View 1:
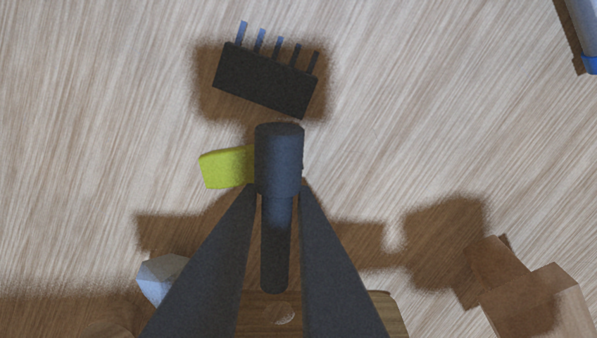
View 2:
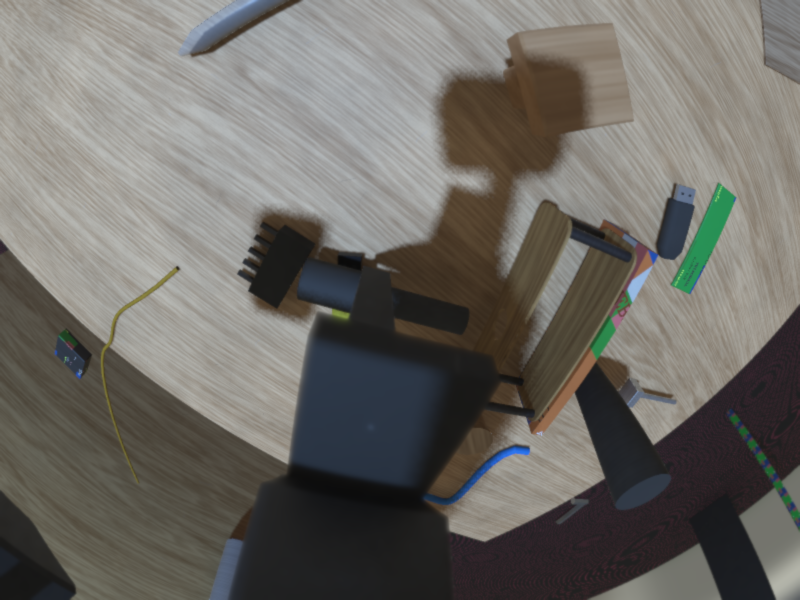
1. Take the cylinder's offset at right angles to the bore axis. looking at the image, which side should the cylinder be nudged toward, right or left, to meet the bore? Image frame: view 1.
right
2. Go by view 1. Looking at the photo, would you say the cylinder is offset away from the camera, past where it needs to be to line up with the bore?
No
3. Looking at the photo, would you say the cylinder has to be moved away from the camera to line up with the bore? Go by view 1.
Yes
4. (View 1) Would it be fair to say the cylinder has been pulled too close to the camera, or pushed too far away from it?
pulled
